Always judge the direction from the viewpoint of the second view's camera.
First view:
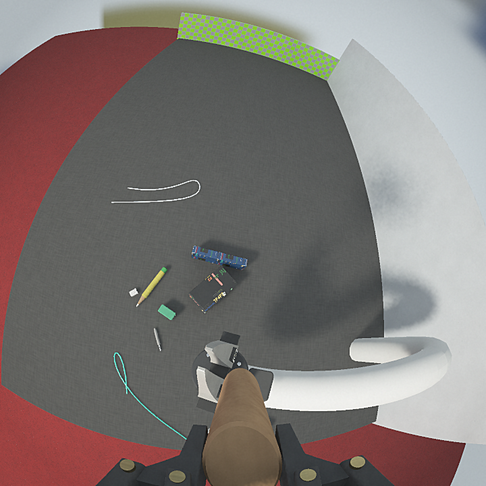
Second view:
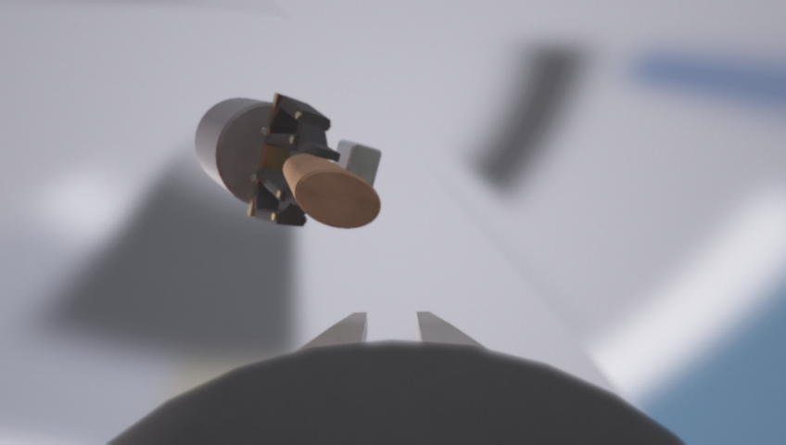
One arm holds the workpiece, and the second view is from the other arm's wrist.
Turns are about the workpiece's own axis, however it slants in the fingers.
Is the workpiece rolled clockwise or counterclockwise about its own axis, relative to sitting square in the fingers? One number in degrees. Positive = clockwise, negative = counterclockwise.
+3
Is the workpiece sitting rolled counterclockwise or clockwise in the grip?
clockwise
